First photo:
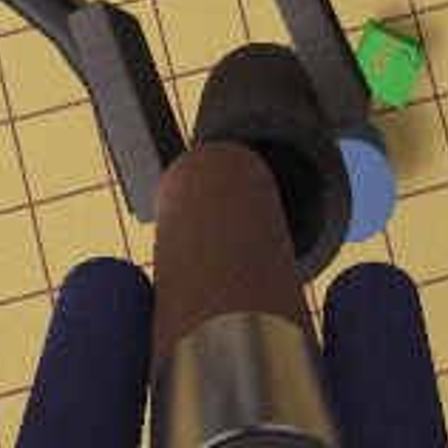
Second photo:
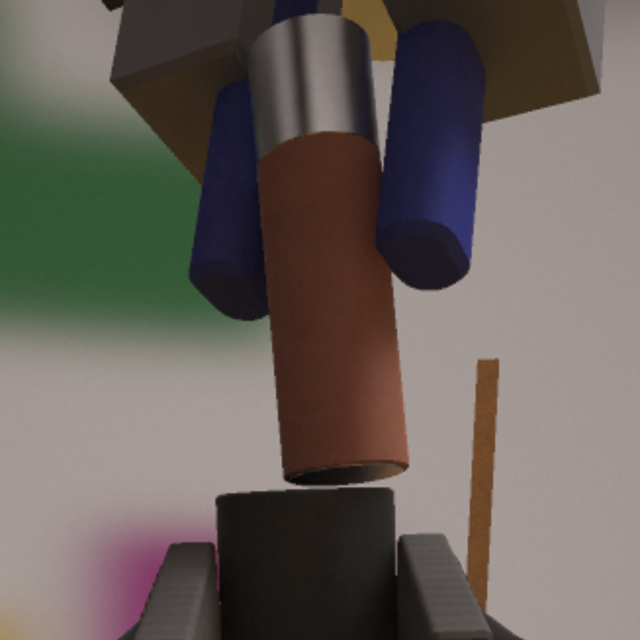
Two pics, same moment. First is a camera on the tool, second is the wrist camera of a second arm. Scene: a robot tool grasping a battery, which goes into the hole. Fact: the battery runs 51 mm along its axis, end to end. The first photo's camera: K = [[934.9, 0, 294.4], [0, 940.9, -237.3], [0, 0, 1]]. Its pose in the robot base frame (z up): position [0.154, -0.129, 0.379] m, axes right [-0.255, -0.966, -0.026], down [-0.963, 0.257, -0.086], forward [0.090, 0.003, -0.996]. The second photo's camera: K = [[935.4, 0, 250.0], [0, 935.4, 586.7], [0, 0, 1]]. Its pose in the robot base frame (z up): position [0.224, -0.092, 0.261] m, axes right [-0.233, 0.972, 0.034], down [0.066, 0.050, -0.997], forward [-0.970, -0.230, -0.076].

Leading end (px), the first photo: (216, 201)
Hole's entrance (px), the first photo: (265, 204)
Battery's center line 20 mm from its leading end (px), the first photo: (227, 292)
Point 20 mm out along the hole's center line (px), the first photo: (267, 277)
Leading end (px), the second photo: (346, 476)
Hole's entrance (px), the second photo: (304, 491)
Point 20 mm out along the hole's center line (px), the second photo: (298, 318)
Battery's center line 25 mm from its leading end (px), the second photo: (327, 261)
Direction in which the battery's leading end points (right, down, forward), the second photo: [0.08, 1.00, -0.05]
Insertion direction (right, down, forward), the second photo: [0.04, 1.00, 0.07]
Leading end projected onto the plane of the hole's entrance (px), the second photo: (346, 489)
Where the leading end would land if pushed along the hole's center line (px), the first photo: (216, 196)
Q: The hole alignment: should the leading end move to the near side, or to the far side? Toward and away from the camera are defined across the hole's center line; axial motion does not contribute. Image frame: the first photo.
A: Far side
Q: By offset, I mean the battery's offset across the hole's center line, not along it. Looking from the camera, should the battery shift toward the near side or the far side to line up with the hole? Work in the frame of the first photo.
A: Far side
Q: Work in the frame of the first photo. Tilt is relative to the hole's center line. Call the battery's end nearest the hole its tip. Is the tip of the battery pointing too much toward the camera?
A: Yes
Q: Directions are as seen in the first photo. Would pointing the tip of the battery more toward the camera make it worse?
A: Yes
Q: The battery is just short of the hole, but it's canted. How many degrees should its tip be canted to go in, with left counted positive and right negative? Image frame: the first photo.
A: -6°
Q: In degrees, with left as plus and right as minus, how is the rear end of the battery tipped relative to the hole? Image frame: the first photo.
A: -6°
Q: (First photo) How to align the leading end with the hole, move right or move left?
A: Right
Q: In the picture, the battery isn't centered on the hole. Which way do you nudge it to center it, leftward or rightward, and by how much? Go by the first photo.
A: Rightward, 5.8 mm
